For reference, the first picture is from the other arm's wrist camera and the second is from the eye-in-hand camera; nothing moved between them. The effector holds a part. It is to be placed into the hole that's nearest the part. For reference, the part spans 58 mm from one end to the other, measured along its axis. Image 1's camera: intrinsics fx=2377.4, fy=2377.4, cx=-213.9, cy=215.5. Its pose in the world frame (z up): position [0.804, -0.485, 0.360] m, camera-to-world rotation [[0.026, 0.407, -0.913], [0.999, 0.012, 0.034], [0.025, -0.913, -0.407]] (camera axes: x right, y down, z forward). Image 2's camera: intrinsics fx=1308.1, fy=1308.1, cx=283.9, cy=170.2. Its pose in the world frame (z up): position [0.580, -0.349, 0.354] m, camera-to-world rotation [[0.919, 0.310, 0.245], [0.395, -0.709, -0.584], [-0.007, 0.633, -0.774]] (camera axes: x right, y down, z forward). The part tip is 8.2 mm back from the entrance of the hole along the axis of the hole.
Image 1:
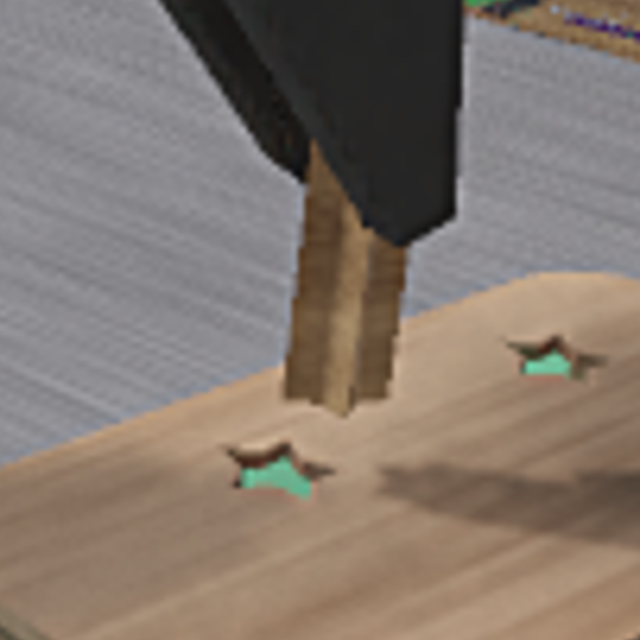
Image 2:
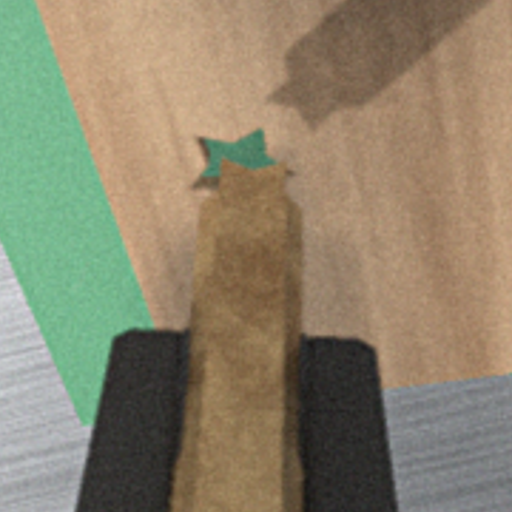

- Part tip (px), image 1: [329, 392]
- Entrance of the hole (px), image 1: [279, 467]
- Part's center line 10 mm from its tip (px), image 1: [342, 295]
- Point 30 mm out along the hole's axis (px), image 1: [316, 176]
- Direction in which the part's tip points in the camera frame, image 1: [-0.02, 0.91, 0.40]
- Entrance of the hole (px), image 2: [239, 168]
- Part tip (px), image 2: [252, 193]
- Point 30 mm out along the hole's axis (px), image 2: [228, 385]
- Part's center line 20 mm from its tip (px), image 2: [245, 342]
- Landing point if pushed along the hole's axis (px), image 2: [254, 142]
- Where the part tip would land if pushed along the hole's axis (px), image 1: [319, 468]
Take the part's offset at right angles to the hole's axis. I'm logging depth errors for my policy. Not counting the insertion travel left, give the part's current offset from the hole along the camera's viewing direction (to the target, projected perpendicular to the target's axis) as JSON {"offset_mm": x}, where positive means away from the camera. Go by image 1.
{"offset_mm": 1.0}
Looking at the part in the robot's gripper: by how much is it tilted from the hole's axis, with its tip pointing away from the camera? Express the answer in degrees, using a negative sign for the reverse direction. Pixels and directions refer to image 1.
0
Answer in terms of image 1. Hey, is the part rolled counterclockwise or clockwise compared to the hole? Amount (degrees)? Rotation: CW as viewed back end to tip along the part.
14 degrees clockwise
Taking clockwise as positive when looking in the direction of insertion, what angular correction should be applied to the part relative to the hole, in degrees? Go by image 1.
-14°
